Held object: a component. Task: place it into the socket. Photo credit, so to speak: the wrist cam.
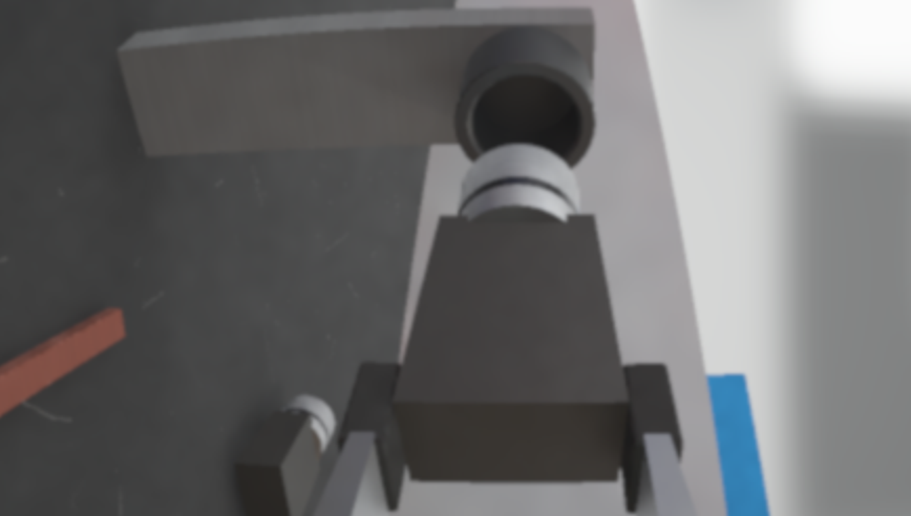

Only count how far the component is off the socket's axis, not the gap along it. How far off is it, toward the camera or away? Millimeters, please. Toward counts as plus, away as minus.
-3.9 mm

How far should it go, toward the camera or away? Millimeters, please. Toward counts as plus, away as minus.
+3.9 mm

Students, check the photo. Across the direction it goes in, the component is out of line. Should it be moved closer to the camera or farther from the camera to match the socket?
Closer
